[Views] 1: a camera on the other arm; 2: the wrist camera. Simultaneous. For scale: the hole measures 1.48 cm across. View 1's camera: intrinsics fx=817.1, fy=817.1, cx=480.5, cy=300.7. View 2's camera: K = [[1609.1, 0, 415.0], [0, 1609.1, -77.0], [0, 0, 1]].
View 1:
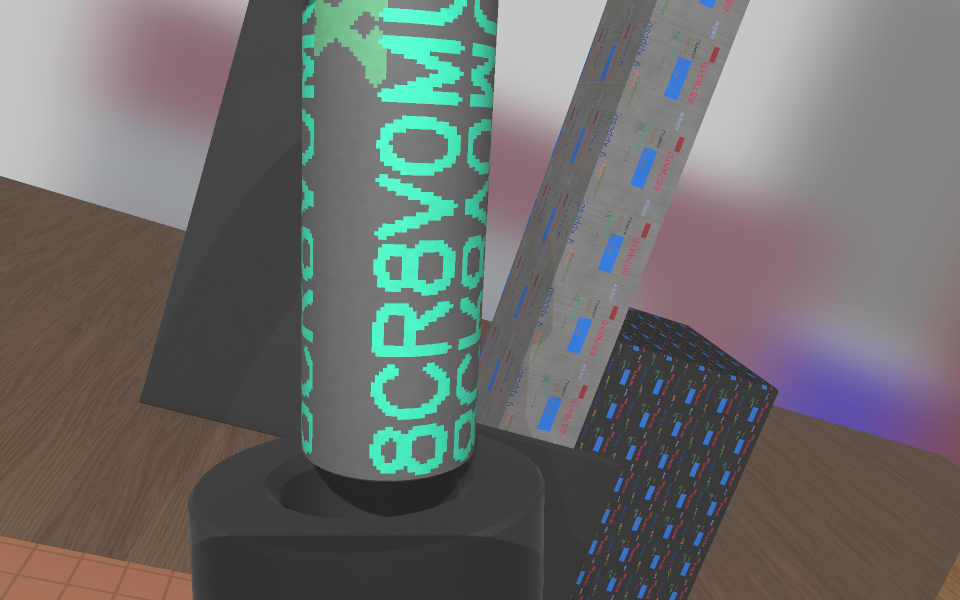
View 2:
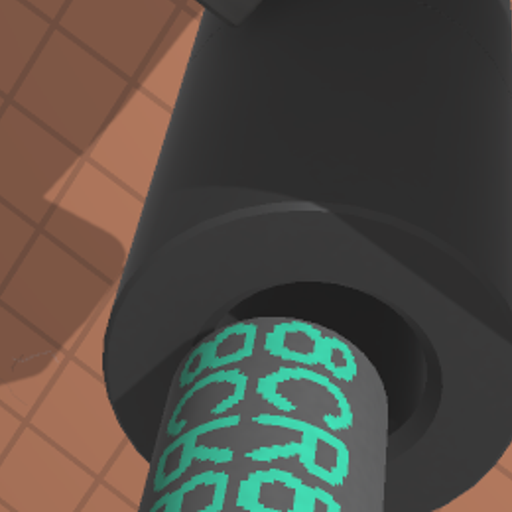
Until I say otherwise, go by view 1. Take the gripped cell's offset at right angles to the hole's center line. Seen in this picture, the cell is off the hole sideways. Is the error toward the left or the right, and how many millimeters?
Toward the right, 1.5 mm
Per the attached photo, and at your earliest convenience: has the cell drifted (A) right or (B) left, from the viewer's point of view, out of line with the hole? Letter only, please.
A
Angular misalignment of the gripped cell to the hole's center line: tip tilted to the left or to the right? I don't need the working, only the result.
left
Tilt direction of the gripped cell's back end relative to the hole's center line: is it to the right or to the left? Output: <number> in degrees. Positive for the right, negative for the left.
+2
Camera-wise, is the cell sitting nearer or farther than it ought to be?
farther
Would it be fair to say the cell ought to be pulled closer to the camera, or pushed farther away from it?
pulled
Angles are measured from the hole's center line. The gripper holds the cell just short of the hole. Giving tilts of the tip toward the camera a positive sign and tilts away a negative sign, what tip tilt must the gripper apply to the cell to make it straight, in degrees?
+5°
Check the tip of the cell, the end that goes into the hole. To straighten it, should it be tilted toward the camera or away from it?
Toward the camera
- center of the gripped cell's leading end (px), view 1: (388, 447)
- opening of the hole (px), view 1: (371, 475)
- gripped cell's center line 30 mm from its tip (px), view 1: (399, 74)
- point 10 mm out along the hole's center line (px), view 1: (368, 355)
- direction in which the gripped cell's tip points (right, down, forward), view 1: [-0.05, 0.97, 0.23]
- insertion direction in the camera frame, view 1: [0.00, 0.99, 0.15]
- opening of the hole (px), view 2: (314, 381)
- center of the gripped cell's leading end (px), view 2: (278, 406)
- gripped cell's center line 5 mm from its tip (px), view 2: (270, 457)
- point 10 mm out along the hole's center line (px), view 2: (300, 496)
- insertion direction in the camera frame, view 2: [0.03, -0.44, 0.90]
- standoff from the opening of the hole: 1.8 mm
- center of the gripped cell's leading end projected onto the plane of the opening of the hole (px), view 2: (281, 387)
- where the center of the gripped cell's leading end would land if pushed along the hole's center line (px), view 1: (389, 467)
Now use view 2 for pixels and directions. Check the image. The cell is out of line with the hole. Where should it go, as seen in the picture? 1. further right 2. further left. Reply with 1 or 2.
1
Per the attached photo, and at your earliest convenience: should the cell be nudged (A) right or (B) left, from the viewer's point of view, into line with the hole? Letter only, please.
A
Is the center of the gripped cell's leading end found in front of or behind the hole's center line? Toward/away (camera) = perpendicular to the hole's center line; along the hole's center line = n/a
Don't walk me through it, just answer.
behind
